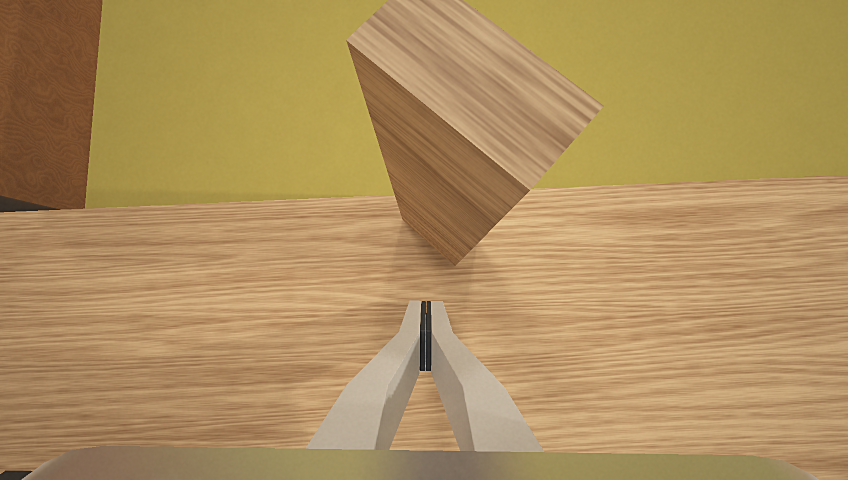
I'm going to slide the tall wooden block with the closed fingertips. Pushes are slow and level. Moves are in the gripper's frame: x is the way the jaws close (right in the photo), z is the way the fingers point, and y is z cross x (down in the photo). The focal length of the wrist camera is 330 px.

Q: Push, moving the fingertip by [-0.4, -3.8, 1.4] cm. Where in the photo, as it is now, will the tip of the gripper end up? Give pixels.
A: [418, 221]

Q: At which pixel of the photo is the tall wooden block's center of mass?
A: [447, 194]

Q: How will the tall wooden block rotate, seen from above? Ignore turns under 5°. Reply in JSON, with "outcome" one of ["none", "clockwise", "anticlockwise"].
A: {"outcome": "clockwise"}
